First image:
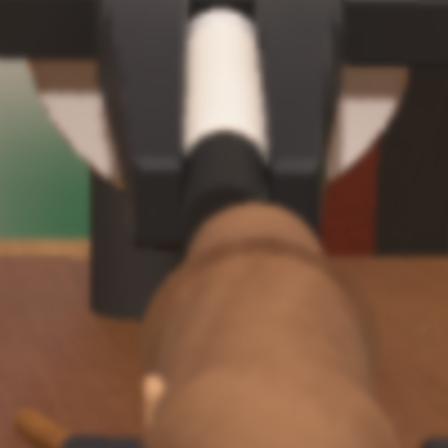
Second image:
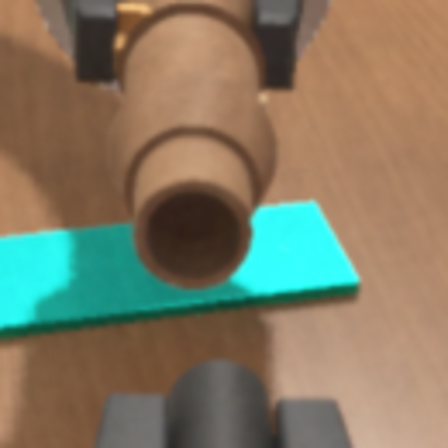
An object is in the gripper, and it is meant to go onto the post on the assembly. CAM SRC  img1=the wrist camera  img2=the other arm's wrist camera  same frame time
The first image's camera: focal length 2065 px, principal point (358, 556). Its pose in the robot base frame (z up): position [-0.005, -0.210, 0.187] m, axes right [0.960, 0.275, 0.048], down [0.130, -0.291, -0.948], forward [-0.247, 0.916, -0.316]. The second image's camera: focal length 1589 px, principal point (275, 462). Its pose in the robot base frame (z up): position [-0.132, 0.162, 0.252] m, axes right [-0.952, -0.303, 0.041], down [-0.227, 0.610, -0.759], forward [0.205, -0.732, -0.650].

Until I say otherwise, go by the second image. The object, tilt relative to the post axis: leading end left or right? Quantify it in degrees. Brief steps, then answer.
Leading end at (193, 236)
50 mm back along its center line: (191, 93)
If it were straight, that would be at (191, 93)
The difference has a component of 0.0 px left
At about 6.64 px/mm, that's 0.0 / 6.64 = 0.0 mm
Its tail end leans asin(0.0 / 50) = 0° that way
Answer: 0 degrees

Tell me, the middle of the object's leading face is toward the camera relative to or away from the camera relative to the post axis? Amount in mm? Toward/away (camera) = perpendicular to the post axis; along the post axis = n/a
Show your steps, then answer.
The second image: leading end at (193, 236), post at (218, 404)
The first image: leading end at (254, 271), post at (226, 230)
Let g be the gap along the axis, d the offset away from the second image's camera, and s the offset to the right in the second image
s ≈ -2.4 mm
In the second image it looks 21.1 mm out along the axis: 0.52 g - 0.85 d - 0.01 s = 21.1
In the first image it looks 4.5 mm out along the axis: 0.29 g + 0.95 d - 0.09 s = 4.5
Solving: g = 32.0 mm, d = -5.2 mm
Answer: toward, 5.2 mm

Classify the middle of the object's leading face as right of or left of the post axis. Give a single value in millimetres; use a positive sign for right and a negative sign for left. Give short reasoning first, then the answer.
Leading end at (193, 236), post at (218, 404)
Gap along the axis ≈ 31.9 mm
Pushed straight on, it lands at (195, 363)
Its miss has a component of 22.1 px left
Scale that way ≈ 9.2 px/mm
Offset = 22.1 / 9.2 = 2.4 mm
Answer: -2.4

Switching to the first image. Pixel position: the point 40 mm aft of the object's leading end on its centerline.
(264, 407)

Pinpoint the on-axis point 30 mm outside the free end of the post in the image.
(229, 310)

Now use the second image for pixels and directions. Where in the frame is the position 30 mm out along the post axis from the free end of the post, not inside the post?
(214, 280)

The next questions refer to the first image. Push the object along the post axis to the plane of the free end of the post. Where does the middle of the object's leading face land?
(249, 190)

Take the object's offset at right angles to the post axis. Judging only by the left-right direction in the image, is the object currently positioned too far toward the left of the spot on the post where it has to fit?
No

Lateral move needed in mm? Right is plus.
-3.0 mm
